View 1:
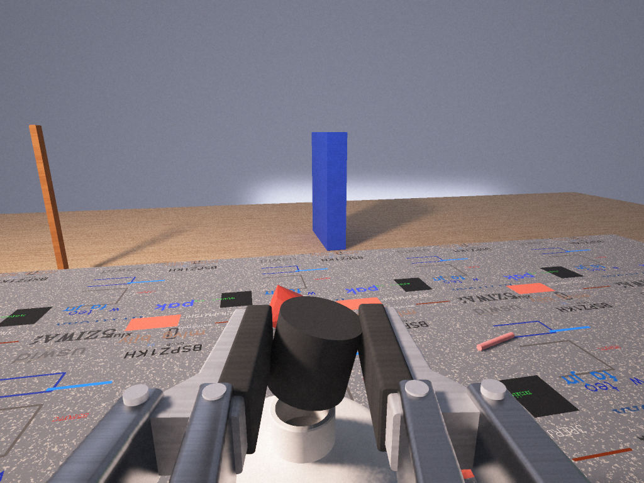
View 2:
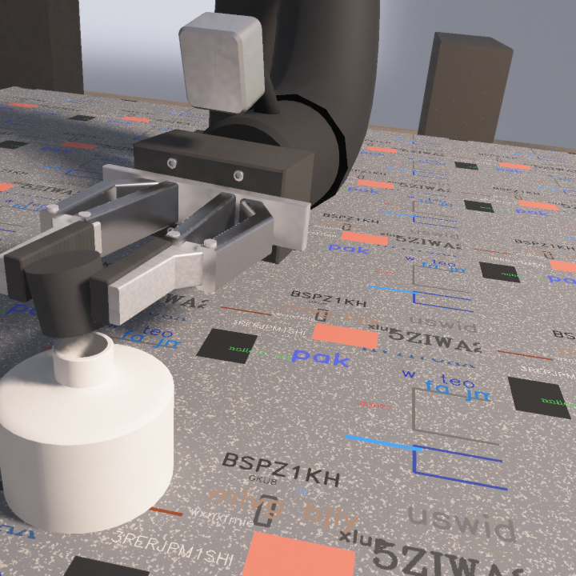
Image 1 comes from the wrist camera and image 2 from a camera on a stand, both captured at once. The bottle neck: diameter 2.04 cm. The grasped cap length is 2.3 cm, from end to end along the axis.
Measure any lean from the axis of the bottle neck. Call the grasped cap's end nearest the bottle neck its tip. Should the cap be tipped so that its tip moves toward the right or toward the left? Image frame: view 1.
Its tip should move toward the right.
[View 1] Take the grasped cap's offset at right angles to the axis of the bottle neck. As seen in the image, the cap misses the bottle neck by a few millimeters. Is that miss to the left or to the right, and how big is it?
To the right, 1.1 mm
